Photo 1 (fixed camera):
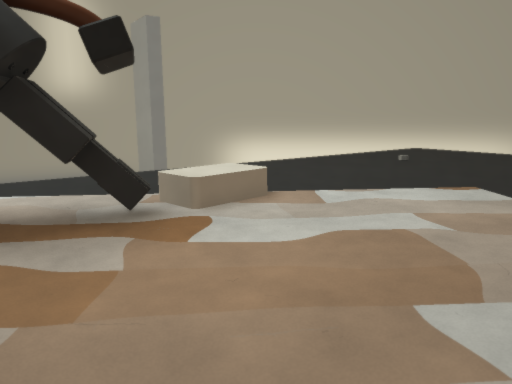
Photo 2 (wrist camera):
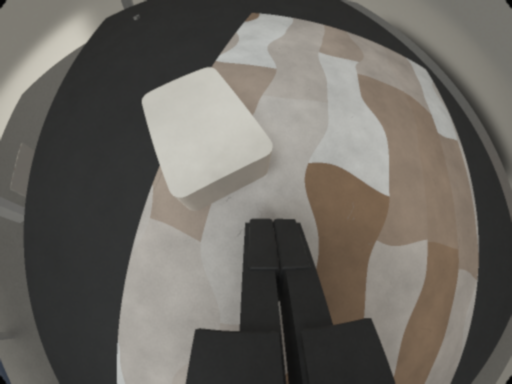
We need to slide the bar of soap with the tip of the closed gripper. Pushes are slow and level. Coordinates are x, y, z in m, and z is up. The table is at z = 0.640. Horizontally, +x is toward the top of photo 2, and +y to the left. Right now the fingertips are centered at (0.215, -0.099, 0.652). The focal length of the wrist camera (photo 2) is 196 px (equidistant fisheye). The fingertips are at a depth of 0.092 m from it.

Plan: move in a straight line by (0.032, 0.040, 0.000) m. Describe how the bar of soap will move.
It slides, and turns clockwise by about 20° (seen from above).

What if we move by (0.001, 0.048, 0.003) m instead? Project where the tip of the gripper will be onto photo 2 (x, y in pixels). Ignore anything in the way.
(173, 231)

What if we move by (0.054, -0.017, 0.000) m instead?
(297, 142)

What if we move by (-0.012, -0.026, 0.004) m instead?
(327, 259)
